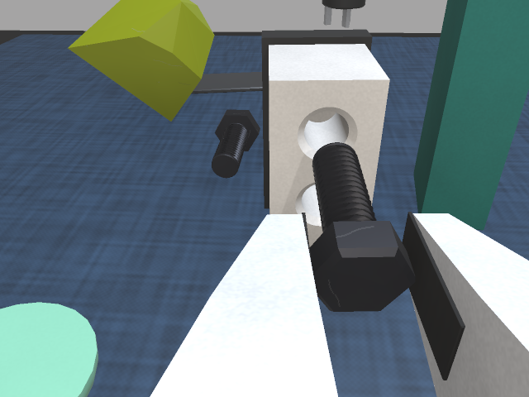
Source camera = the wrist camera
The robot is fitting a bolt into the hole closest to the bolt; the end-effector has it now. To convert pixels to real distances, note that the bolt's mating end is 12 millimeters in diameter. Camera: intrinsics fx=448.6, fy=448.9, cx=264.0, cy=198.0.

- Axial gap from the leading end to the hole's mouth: 9.1 mm
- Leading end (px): [334, 160]
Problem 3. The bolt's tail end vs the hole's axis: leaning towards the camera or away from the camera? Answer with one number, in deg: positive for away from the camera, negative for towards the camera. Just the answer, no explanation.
+7
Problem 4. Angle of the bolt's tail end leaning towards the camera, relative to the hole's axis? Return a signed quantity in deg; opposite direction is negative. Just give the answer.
-7
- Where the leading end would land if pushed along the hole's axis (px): [330, 144]
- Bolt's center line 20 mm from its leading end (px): [346, 211]
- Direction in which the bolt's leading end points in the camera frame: [-0.01, -0.65, 0.76]
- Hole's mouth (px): [327, 135]
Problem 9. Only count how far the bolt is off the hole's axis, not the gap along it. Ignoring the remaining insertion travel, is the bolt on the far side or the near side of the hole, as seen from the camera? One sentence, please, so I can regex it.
It is on the far side.
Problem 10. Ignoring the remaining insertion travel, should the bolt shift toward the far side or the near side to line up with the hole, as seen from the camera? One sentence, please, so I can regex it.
It should shift toward the near side.
